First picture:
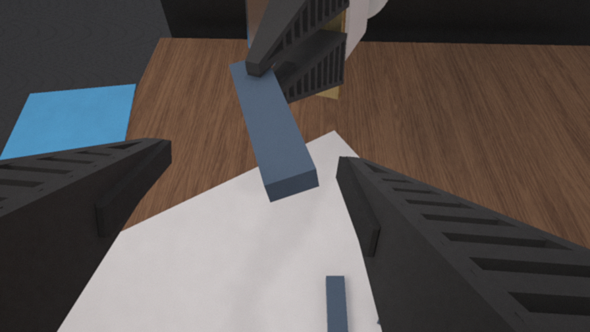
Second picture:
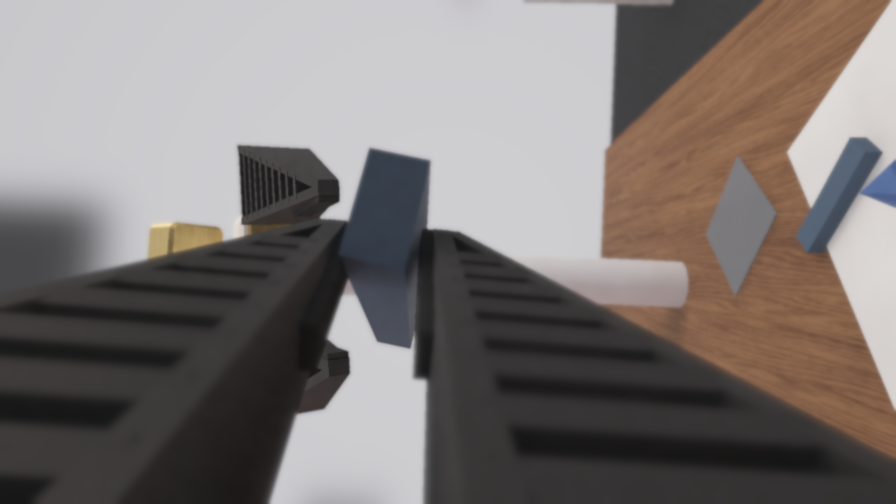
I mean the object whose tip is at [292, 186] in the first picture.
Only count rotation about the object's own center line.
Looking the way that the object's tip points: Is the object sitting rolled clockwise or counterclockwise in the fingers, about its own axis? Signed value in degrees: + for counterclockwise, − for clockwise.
-8

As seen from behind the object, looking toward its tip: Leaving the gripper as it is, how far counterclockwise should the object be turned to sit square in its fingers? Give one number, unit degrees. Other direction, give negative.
8

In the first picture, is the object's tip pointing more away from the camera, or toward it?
Toward
